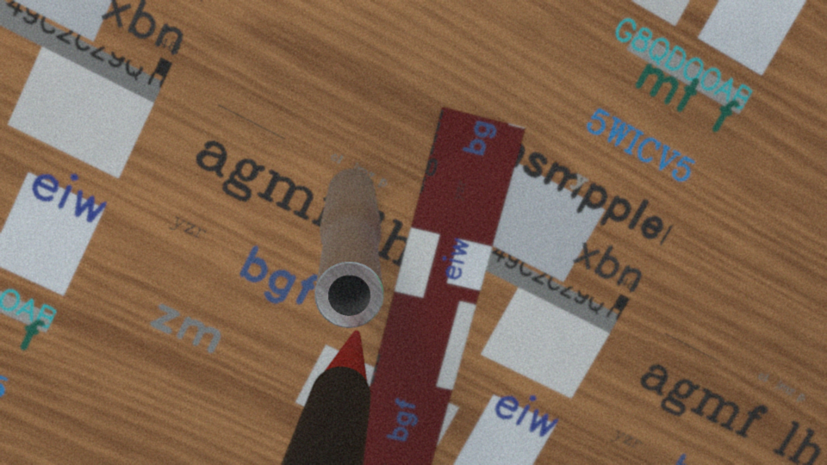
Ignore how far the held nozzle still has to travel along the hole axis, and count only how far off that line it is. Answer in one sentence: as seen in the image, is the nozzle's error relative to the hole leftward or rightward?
Its error is rightward.

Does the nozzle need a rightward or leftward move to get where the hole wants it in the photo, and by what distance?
Leftward, 1.8 mm

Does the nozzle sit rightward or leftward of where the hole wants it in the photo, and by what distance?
Rightward, 1.8 mm

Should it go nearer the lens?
Yes

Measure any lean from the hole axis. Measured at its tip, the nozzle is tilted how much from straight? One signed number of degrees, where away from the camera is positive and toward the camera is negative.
+7.7°

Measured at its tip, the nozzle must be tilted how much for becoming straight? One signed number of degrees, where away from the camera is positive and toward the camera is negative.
-7.7°

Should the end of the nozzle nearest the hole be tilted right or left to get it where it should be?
left

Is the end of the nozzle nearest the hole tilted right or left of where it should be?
right
